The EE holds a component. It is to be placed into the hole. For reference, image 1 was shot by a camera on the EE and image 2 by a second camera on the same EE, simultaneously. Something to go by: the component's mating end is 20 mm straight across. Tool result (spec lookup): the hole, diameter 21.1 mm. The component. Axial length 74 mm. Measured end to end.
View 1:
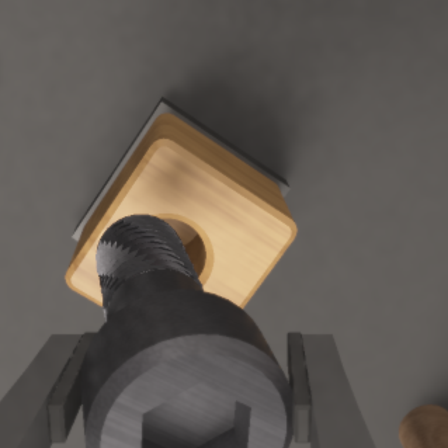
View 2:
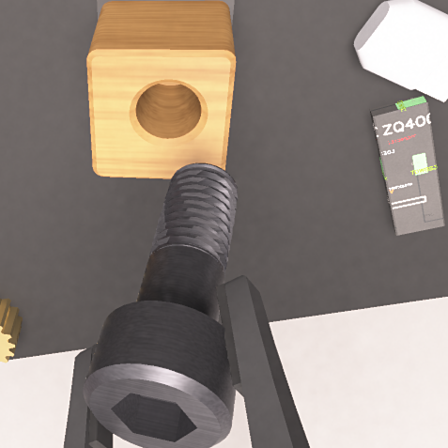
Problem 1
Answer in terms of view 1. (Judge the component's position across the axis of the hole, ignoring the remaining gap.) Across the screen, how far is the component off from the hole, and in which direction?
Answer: 6.7 mm to the left
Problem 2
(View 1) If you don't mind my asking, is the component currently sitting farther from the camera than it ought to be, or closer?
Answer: closer
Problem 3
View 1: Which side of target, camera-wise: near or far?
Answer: Near.
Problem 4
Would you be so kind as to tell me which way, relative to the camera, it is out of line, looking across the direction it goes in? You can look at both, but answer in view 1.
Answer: Toward the camera
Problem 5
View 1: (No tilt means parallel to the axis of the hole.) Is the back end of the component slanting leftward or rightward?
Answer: It slants rightward.
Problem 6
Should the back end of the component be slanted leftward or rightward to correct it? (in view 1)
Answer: It should be slanted leftward.
